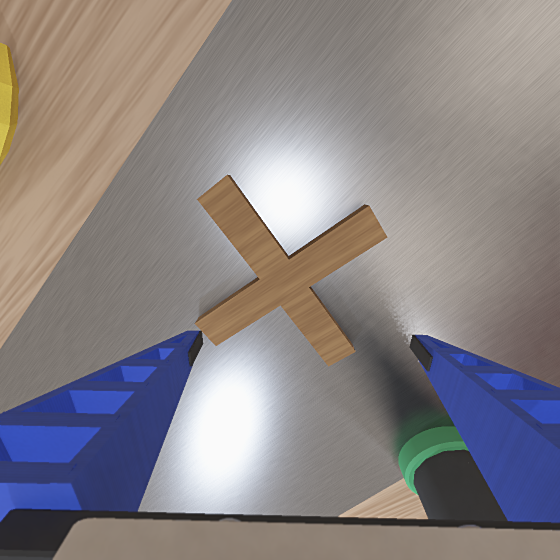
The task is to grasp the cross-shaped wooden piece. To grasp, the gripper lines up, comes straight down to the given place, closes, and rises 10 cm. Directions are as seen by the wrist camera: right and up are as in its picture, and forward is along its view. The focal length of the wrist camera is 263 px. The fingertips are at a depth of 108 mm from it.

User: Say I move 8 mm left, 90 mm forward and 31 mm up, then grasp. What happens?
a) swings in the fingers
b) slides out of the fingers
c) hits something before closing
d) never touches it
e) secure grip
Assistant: d

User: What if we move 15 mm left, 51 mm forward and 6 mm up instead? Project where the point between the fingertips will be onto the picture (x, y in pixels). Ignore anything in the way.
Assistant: (272, 310)

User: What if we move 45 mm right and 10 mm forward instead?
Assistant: (405, 333)

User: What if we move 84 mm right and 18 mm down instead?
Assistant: (511, 384)

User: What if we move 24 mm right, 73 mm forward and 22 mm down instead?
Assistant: (329, 347)

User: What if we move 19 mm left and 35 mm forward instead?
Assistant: (265, 324)

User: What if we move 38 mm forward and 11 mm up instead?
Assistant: (299, 304)

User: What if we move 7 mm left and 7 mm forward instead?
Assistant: (287, 335)

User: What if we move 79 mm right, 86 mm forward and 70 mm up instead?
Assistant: (401, 216)
